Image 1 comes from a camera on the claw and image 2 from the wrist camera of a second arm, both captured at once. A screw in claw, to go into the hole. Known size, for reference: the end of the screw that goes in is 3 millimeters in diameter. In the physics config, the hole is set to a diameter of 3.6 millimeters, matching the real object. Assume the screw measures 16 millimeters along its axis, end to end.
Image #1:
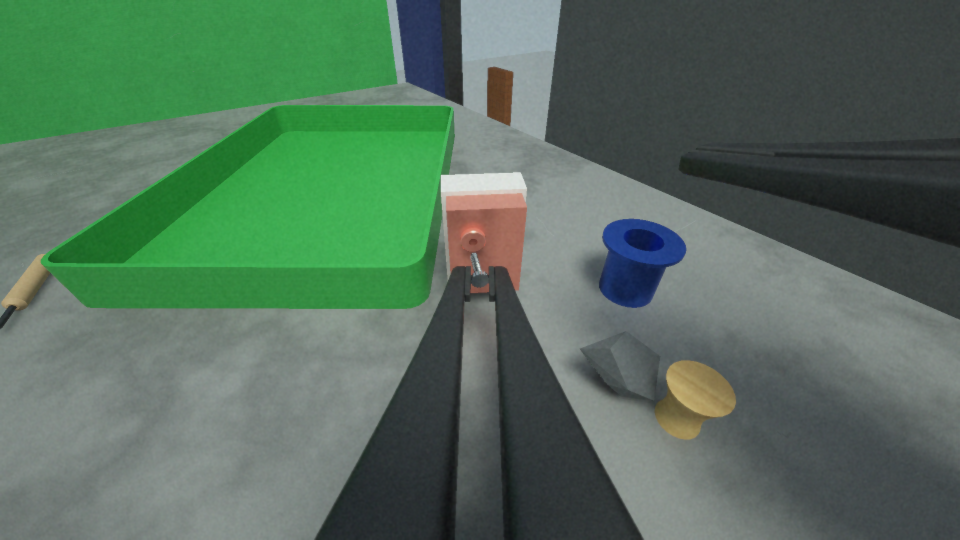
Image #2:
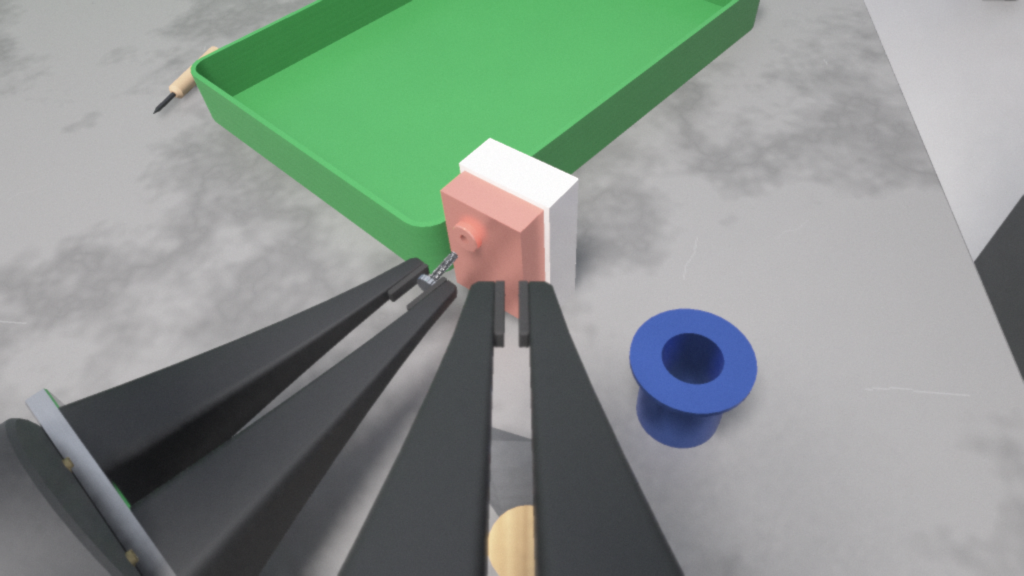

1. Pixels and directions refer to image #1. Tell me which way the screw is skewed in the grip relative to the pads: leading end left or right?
left
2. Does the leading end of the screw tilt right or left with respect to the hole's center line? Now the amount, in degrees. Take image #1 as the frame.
left, 5°
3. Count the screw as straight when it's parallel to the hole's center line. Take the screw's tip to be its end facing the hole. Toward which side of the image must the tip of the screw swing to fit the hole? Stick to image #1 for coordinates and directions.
Right
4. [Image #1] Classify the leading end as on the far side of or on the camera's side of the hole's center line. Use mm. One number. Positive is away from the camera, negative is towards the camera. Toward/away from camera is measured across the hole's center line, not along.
3.1
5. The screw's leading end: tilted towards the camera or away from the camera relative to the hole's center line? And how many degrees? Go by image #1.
towards, 1°
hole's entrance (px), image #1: x=473, y=242
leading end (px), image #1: x=473, y=255
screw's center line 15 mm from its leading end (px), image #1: x=479, y=279
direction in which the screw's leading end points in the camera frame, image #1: [-0.17, -0.64, 0.75]
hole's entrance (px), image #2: x=464, y=239
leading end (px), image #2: x=454, y=254
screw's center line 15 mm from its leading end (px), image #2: x=427, y=284
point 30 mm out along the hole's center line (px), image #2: x=401, y=296
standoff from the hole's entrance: 5.1 mm
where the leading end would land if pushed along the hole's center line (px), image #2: x=464, y=245
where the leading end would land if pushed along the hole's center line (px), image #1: x=472, y=248
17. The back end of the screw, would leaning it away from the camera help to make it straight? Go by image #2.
Yes
